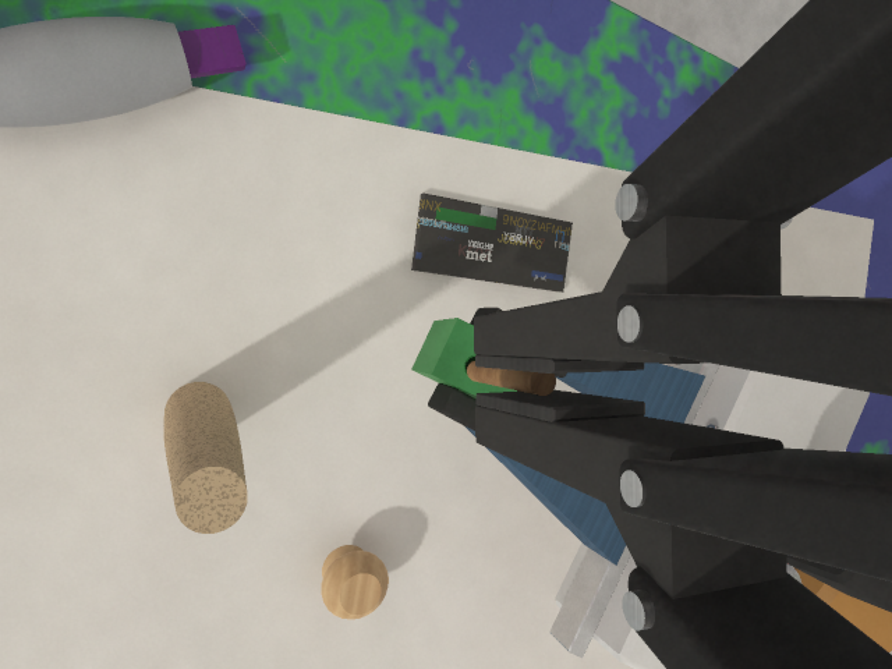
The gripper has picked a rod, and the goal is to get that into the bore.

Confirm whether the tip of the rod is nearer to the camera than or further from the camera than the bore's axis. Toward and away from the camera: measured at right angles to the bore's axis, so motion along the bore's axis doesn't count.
nearer
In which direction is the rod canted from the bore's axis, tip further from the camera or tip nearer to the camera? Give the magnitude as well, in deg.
0°
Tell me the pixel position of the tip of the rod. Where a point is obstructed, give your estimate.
(477, 371)
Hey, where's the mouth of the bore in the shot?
(476, 366)
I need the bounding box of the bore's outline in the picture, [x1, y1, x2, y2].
[466, 356, 485, 377]
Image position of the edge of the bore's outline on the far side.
(485, 368)
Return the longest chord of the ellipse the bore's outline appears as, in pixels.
21
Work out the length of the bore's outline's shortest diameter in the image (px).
20
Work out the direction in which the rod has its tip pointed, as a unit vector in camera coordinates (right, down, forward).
[-0.24, 0.01, 0.97]
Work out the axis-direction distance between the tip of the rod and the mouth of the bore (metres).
0.012
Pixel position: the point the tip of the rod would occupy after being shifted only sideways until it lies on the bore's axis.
(488, 368)
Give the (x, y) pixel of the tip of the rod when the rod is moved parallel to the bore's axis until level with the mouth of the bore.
(465, 369)
